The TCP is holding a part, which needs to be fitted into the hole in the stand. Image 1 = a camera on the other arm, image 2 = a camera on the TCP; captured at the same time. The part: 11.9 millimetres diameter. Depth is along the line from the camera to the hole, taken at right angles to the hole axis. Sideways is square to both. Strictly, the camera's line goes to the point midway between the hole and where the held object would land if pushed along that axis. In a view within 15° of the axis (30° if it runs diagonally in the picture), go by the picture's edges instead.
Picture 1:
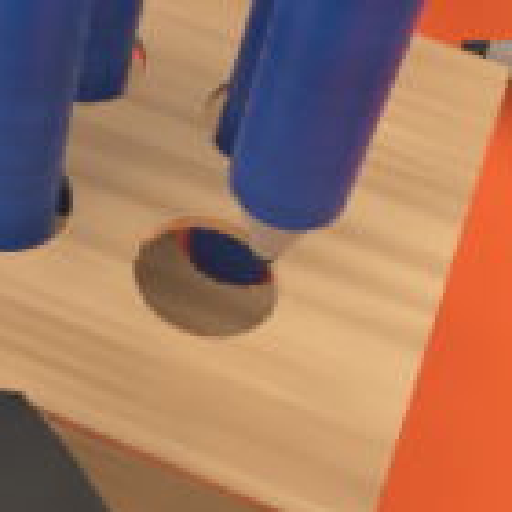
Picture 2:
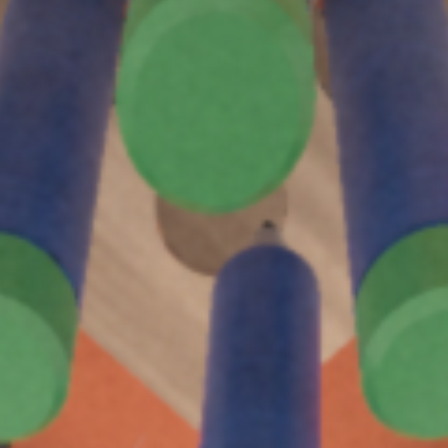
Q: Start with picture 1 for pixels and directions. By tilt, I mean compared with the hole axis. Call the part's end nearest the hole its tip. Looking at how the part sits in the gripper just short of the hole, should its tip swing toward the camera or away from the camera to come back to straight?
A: Its tip should swing 2° toward the camera.
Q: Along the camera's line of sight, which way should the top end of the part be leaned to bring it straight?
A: Away from the camera
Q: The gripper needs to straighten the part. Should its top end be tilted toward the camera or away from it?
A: away
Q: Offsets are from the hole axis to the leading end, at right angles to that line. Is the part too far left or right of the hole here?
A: right
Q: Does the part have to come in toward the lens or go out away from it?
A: in
